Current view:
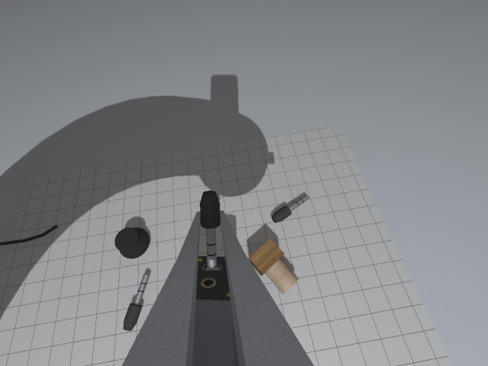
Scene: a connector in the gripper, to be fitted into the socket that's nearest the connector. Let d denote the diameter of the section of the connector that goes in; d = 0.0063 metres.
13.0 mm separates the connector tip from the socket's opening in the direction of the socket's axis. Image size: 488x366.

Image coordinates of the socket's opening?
[208, 282]
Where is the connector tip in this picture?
[212, 265]
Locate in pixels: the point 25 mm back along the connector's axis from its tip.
[210, 231]
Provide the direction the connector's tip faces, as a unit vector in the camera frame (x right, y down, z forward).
[0.01, 0.98, 0.22]
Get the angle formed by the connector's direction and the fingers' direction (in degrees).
90°
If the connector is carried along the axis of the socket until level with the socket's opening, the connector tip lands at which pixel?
[212, 282]
